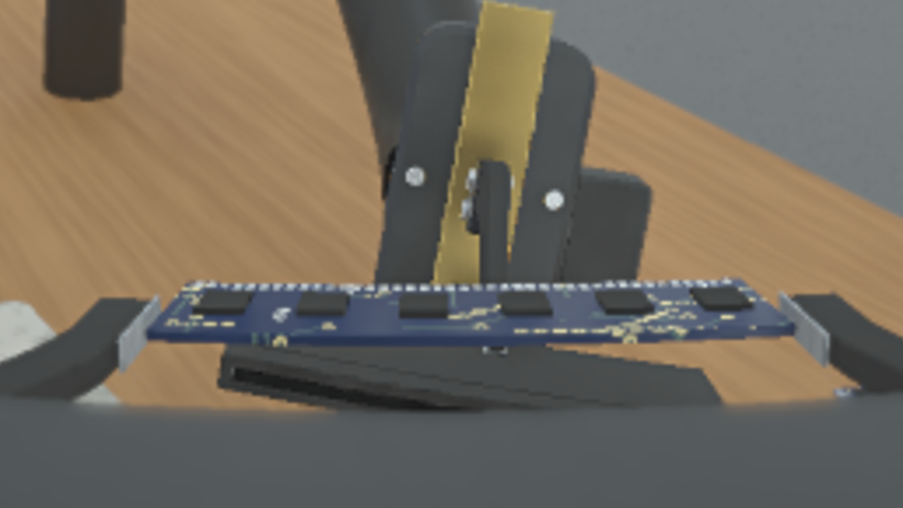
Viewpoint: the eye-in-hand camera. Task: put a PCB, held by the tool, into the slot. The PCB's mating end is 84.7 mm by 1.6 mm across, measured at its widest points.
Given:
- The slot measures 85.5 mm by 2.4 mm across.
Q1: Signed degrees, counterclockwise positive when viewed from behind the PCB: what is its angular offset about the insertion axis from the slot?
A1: +10
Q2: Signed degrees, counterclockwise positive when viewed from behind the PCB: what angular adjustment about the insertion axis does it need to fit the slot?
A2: -10
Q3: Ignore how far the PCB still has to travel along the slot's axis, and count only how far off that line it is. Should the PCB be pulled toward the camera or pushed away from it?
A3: pushed
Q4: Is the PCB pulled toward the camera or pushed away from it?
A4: pulled
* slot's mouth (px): (485, 418)
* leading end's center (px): (466, 289)
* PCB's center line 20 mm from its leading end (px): (470, 320)
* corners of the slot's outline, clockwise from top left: (239, 367), (727, 444), (724, 457), (237, 381)
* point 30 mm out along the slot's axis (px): (493, 486)
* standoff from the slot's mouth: 13.5 mm
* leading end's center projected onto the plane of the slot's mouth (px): (463, 269)
